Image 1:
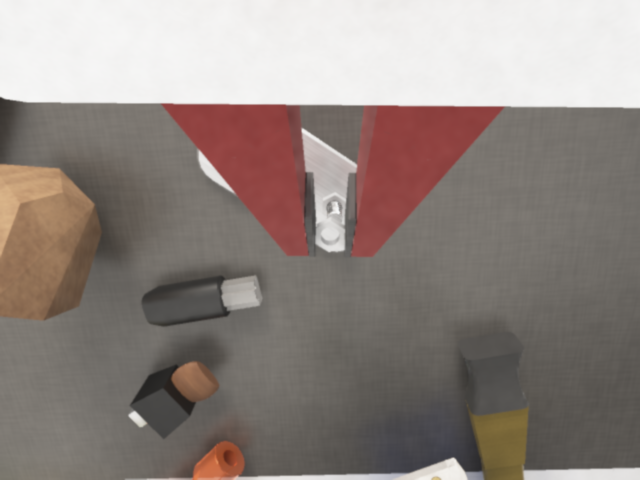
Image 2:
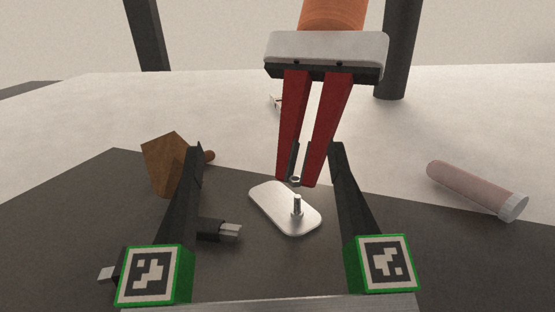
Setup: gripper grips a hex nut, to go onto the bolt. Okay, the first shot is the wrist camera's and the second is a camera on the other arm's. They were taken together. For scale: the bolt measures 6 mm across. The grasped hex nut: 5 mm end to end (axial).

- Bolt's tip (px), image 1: (334, 219)
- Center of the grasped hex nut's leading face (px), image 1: (330, 231)
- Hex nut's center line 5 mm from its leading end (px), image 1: (330, 236)
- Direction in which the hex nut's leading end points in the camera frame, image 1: [0.02, -0.33, 0.94]
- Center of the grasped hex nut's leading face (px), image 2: (295, 183)
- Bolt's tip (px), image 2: (297, 196)
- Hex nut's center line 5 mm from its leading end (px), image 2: (295, 178)
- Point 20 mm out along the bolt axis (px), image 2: (297, 175)
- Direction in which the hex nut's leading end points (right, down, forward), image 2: [0.03, 0.87, 0.48]
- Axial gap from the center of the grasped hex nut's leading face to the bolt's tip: 11.9 mm
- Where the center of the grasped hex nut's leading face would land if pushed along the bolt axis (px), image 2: (295, 196)
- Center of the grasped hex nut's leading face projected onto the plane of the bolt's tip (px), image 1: (330, 221)
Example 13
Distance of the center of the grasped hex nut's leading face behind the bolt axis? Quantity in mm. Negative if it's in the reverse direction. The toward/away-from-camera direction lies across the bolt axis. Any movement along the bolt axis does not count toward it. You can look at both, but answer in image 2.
-0.2
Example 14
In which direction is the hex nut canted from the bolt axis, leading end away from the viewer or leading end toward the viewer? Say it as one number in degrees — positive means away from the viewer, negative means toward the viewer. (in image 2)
0
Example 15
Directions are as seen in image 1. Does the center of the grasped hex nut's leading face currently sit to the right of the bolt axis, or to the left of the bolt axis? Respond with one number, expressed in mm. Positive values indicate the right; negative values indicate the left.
-1.6
